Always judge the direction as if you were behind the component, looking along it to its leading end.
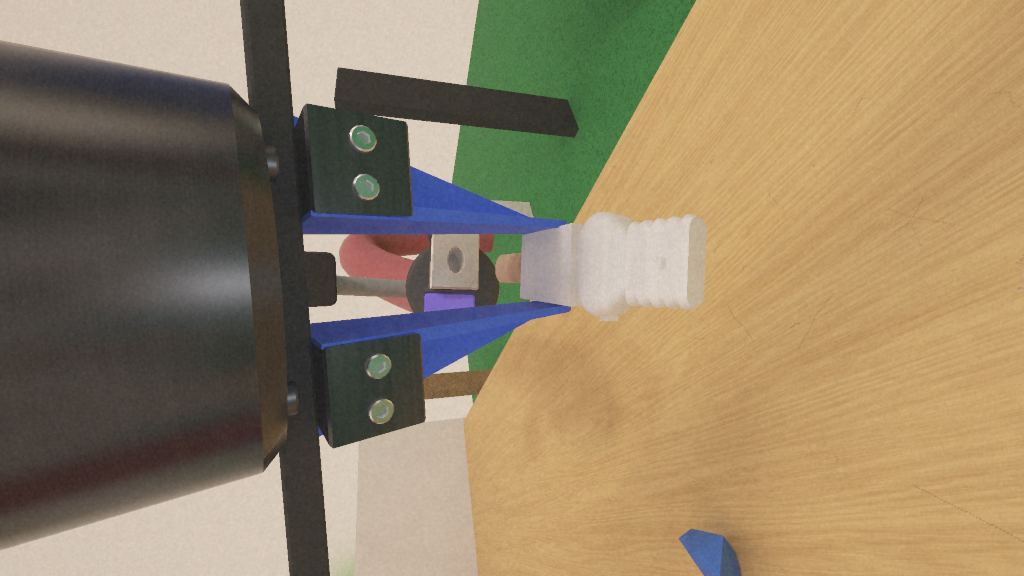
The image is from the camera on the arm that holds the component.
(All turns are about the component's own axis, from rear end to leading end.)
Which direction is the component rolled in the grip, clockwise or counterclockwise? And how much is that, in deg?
Clockwise, 6°
